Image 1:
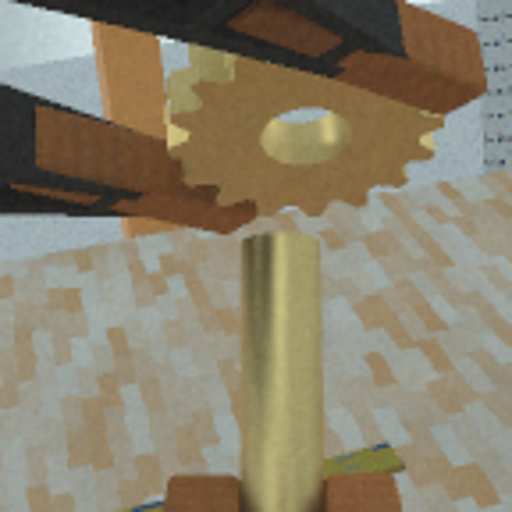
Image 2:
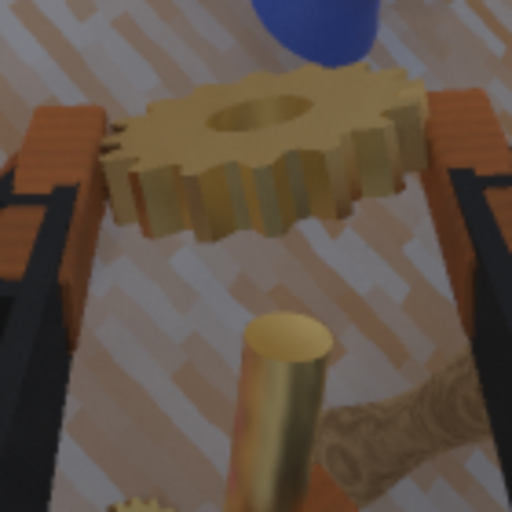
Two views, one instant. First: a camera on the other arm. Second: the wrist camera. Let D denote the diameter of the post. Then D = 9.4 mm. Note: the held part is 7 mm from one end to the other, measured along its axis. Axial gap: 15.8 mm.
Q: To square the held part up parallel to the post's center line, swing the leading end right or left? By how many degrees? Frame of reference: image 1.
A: 4 degrees left
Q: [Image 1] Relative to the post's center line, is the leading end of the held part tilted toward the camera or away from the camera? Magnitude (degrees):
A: 18 degrees toward
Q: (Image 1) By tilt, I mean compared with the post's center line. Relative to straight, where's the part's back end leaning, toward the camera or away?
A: It's leaning away from the camera.
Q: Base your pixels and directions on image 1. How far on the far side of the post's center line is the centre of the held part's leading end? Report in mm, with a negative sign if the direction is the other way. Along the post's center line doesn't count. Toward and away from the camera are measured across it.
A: +7.3
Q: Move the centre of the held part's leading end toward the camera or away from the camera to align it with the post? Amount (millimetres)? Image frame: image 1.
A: 7.3 mm toward
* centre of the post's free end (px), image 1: [280, 243]
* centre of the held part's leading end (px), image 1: [306, 137]
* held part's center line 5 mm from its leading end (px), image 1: [302, 107]
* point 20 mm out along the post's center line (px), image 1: [278, 84]
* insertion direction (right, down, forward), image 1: [0.01, 0.95, -0.31]
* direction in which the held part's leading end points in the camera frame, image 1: [0.07, 0.80, -0.59]
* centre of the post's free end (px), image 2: [288, 336]
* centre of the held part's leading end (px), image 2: [271, 175]
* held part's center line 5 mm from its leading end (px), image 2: [262, 132]
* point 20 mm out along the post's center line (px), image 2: [309, 176]
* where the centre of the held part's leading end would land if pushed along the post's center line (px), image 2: [257, 297]
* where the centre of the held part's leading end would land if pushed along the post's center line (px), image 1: [308, 259]
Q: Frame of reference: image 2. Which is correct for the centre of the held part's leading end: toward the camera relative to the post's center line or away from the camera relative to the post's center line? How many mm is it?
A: 7.0 mm away
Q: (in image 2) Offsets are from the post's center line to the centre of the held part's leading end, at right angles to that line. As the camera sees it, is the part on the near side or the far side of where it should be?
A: the far side
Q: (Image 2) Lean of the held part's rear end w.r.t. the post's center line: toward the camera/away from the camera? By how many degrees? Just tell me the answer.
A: 8 degrees away
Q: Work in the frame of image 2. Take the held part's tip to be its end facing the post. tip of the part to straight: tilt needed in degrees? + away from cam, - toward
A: +8°
